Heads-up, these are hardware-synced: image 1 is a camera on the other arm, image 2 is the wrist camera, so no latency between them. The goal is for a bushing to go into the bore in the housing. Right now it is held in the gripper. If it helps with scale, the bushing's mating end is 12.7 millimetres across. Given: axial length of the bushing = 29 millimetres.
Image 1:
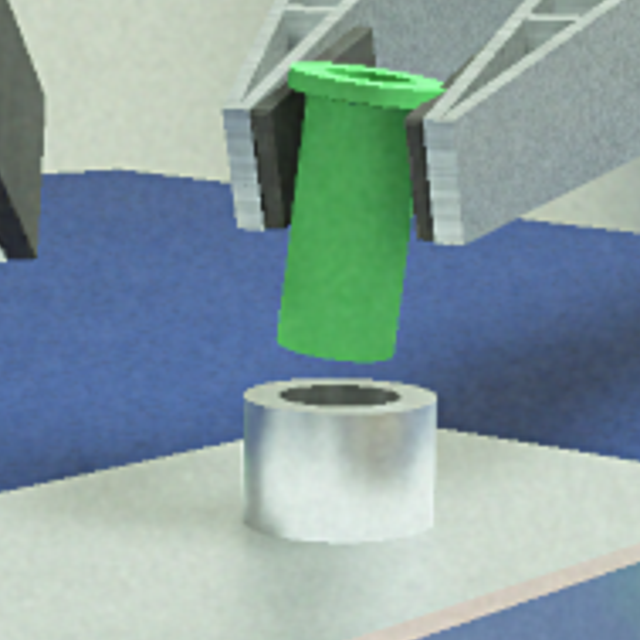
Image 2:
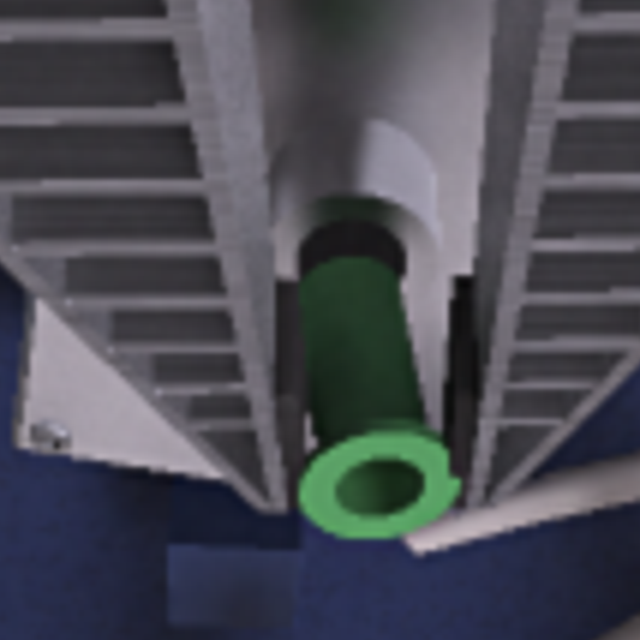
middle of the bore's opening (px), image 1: (340, 395)
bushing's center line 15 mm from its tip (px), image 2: (363, 391)
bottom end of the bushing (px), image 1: (335, 347)
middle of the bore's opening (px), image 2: (351, 263)
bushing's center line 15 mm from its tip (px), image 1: (353, 209)
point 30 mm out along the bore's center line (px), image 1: (345, 115)

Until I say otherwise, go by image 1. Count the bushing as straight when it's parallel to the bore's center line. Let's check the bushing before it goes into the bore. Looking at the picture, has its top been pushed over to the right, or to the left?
Right
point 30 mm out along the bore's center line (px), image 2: (350, 453)
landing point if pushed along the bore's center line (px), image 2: (348, 267)
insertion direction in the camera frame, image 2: [0.00, -0.80, 0.61]

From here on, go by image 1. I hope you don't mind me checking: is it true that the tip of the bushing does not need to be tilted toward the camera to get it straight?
No

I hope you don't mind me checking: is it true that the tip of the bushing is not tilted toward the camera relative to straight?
Yes
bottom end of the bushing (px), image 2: (347, 298)
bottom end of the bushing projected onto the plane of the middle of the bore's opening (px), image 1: (334, 396)

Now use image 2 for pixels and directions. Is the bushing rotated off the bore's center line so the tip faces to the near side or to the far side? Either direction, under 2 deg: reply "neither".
neither
